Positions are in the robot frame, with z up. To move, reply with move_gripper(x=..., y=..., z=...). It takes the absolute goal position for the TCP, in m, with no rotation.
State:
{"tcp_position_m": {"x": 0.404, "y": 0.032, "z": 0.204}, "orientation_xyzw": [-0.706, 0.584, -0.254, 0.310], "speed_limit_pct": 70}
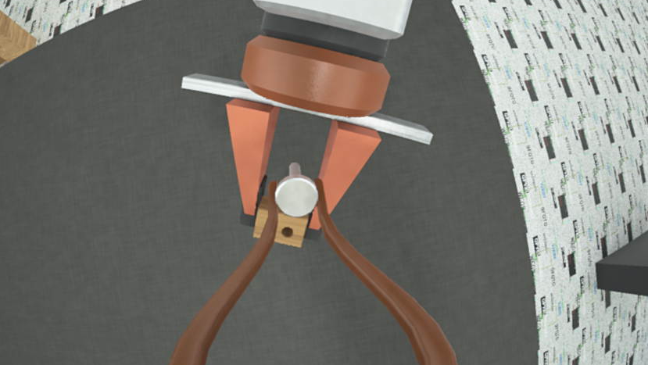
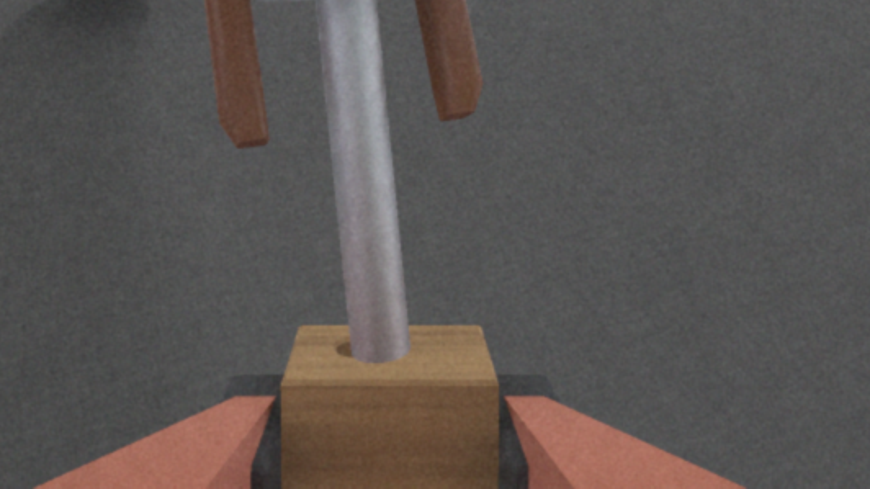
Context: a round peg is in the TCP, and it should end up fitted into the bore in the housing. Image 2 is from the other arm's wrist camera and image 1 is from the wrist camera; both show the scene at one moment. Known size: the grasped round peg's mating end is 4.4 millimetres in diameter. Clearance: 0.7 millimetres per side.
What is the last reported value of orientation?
[-0.706, 0.584, -0.254, 0.310]
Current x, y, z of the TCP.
{"x": 0.404, "y": 0.032, "z": 0.204}
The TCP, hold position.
move_gripper(x=0.404, y=0.032, z=0.204)
